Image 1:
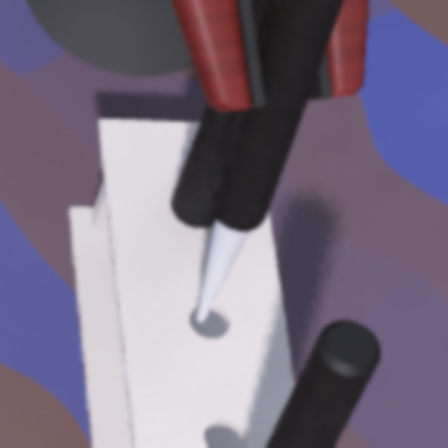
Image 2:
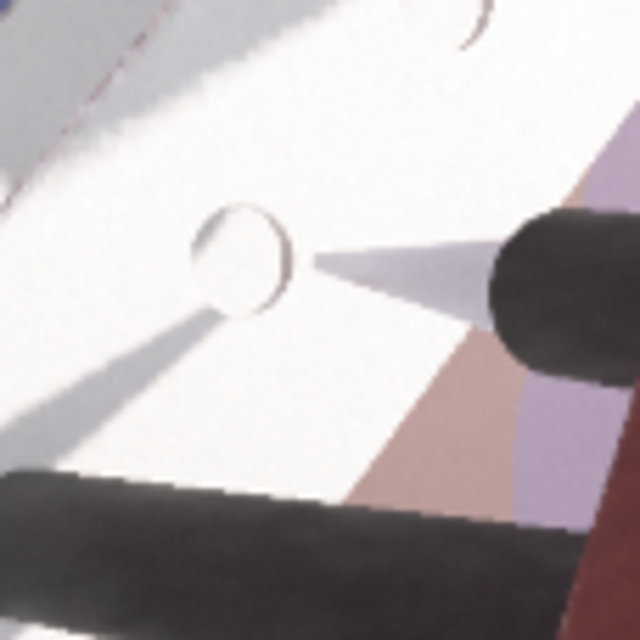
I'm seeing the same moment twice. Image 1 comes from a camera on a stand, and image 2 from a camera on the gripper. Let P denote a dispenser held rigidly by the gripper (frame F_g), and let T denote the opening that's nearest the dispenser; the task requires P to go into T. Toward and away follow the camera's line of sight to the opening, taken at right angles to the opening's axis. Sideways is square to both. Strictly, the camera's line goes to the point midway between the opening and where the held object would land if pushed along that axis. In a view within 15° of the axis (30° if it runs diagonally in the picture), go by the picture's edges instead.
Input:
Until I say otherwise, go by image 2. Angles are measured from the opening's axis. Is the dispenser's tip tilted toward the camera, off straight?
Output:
No.

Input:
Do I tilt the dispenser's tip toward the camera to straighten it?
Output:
Yes.

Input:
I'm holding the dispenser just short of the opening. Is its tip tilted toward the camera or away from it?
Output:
Away from the camera.

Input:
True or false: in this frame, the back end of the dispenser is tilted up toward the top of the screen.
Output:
False

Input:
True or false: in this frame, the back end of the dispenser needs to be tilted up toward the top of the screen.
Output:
True

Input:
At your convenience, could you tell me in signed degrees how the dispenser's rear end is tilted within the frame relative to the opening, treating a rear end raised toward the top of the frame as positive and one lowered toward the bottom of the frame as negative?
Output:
-3.4°

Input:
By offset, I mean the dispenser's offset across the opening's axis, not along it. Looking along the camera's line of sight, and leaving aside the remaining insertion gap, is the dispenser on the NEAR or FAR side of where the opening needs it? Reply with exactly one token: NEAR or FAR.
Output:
FAR
